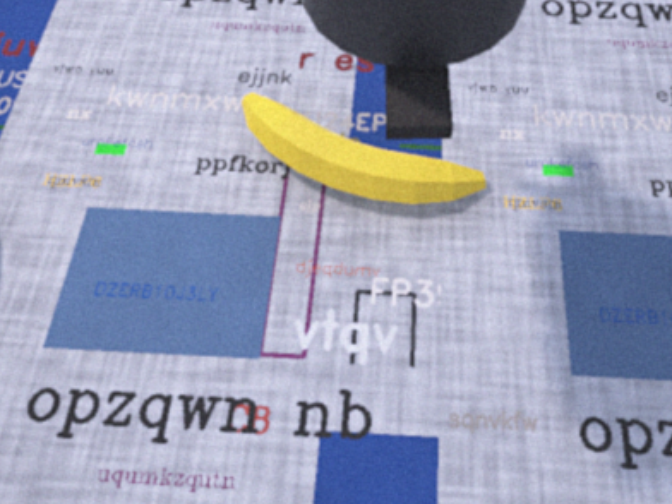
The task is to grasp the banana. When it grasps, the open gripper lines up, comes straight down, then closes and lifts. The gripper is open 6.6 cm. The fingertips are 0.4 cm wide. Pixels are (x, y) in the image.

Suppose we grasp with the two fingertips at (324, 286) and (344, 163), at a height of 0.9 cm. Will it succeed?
No
